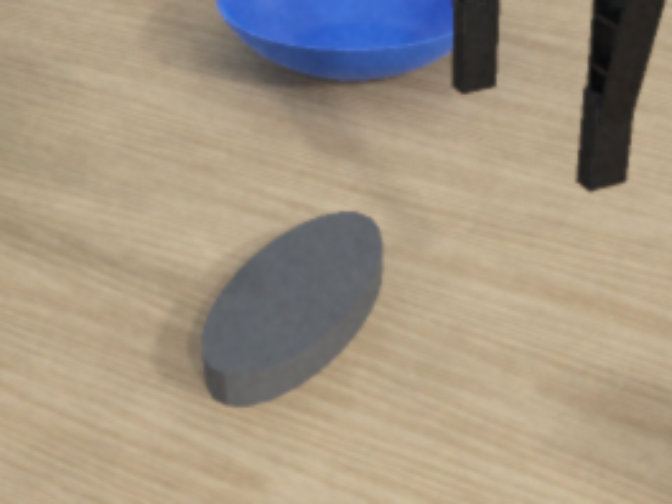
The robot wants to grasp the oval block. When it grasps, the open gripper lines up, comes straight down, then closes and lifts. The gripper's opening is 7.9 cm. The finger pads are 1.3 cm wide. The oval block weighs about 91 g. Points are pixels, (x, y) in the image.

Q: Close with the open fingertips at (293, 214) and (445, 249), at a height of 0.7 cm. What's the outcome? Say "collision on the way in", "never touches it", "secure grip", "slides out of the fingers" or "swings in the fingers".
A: slides out of the fingers
